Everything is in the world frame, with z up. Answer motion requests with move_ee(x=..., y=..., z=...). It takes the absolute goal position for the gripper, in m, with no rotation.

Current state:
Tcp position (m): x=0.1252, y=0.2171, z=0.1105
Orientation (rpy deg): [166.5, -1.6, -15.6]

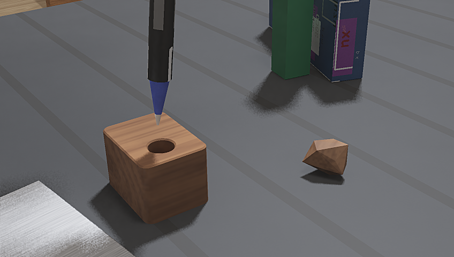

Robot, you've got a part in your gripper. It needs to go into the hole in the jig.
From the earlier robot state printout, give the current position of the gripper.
x=0.1252, y=0.2171, z=0.1105
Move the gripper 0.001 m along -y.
move_ee(x=0.1252, y=0.2161, z=0.1105)
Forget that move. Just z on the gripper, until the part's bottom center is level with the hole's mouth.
move_ee(x=0.1252, y=0.2171, z=0.1018)
